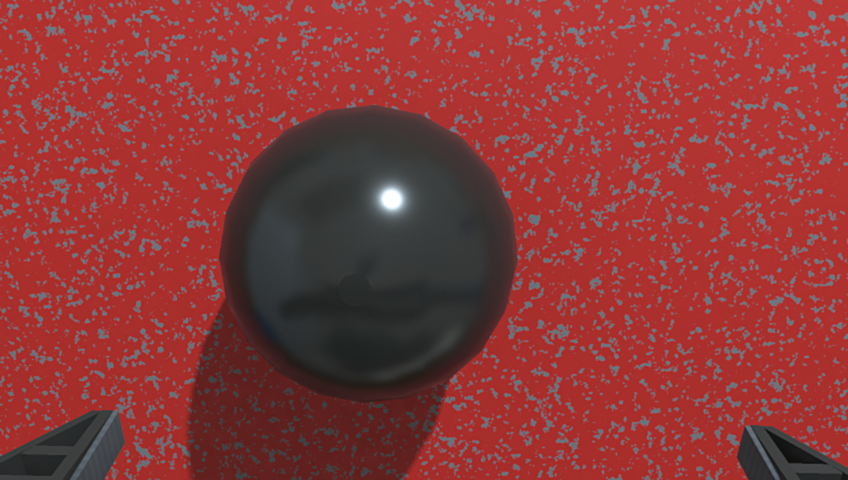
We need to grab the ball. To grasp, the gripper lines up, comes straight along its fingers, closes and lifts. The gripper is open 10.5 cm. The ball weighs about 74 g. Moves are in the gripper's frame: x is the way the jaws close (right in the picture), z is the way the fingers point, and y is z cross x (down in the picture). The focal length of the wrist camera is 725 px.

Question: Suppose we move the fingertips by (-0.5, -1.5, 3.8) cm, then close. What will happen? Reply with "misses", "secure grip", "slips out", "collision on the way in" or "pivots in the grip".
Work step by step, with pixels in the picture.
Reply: Open fingertips: (159, 247) and (662, 257)
Their height above the table: 3.4 cm
Way in: clear.
The fingers overlap it by 2.8 cm from their tips.
Width at the pads: 6.1 cm
Once gripped, the pads press on it about 10° from head-on.
Weight: about 74 g
Center of mass: (370, 253)
The pads can hold that.
Answer: secure grip
